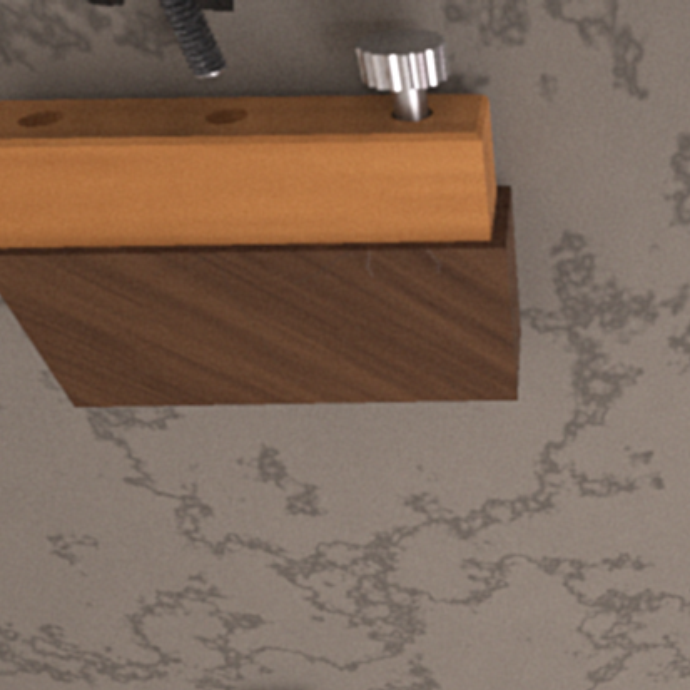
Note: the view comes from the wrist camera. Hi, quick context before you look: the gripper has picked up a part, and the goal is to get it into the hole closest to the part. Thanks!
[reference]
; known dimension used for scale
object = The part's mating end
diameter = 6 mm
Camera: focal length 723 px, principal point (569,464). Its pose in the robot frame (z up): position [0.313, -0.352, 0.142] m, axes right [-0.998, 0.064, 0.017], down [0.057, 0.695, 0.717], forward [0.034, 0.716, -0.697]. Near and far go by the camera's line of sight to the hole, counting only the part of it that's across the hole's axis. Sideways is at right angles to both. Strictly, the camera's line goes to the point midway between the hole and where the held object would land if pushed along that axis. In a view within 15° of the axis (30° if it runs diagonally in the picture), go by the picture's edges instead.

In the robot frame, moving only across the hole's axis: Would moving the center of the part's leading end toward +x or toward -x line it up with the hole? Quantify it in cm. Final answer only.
-x, 0.05 cm

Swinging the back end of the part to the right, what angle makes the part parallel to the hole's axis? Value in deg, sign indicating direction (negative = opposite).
+8

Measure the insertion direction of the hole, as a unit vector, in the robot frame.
[0.06, 1.00, 0.00]

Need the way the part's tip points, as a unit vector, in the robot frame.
[-0.09, 1.00, -0.01]

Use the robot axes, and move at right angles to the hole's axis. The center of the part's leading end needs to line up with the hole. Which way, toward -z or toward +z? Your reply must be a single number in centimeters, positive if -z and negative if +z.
-0.09

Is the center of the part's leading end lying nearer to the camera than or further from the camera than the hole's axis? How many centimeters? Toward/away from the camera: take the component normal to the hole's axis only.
Further, 0.10 cm

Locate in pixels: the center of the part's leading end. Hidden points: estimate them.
(211,71)

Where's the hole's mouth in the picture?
(227,116)

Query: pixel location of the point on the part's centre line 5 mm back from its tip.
(195,38)

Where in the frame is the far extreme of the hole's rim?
(224,108)

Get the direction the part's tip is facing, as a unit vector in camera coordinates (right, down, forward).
[0.15, 0.68, 0.72]

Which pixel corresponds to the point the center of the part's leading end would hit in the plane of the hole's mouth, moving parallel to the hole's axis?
(225,114)

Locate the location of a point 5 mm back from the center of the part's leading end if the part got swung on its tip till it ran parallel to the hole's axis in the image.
(200,37)
